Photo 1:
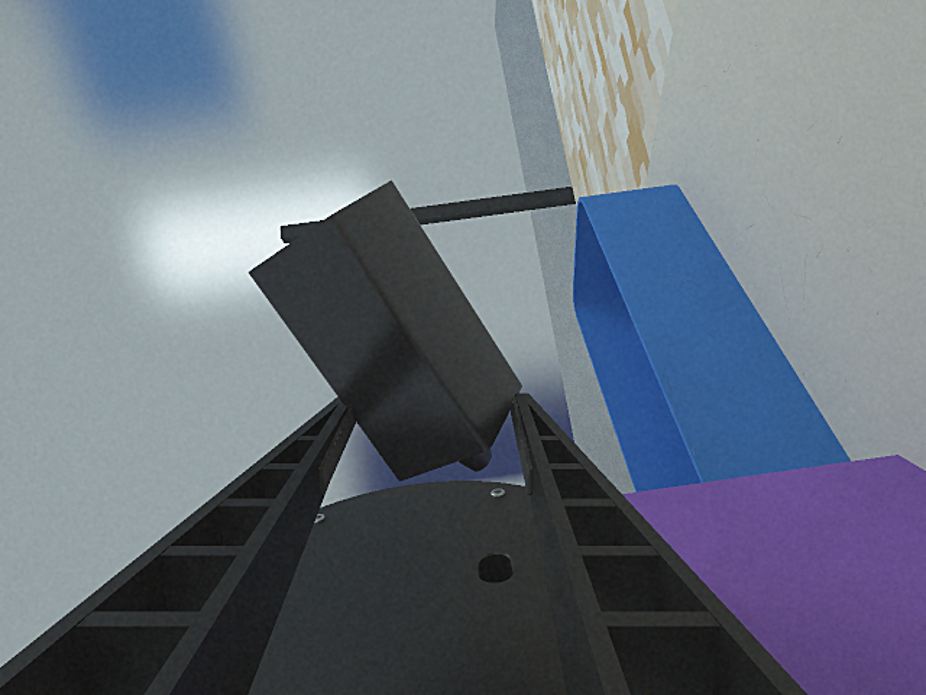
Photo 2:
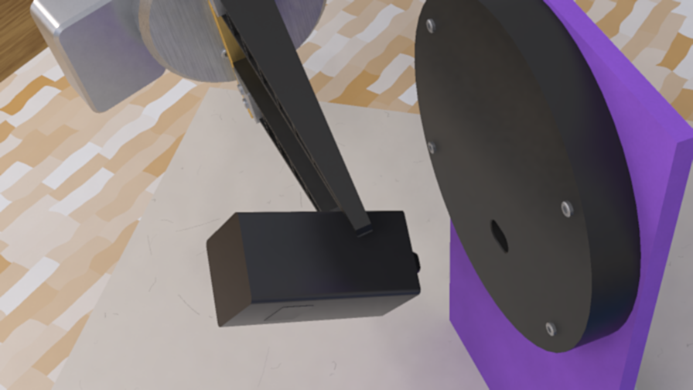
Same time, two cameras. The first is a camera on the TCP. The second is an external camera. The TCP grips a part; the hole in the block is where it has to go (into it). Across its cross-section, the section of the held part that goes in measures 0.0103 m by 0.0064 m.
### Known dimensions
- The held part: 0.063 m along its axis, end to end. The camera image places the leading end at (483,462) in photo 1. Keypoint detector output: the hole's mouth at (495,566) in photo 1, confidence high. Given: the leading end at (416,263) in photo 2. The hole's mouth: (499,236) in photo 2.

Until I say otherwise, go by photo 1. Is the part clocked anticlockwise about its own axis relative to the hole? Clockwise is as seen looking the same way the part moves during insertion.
no
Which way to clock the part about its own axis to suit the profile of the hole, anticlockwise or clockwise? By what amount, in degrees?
26° anticlockwise
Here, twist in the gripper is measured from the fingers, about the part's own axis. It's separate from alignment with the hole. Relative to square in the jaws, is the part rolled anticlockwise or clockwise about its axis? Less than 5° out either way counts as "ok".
clockwise
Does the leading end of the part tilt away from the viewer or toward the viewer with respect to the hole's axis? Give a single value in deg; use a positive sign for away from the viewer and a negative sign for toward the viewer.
0
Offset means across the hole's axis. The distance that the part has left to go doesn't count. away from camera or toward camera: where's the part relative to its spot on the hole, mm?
toward camera, 1.2 mm
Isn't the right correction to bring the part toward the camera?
No
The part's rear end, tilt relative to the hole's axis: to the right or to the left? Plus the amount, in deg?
25° left
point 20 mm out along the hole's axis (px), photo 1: (485,491)
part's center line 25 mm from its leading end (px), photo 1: (422,373)
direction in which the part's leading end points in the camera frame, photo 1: [0.53, 0.81, 0.24]
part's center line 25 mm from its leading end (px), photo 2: (345,265)
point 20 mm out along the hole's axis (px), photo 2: (440,256)
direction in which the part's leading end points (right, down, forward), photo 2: [0.87, 0.00, 0.49]
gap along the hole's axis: 27.7 mm
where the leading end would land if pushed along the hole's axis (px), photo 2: (497,234)
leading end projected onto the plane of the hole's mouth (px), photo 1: (497,569)
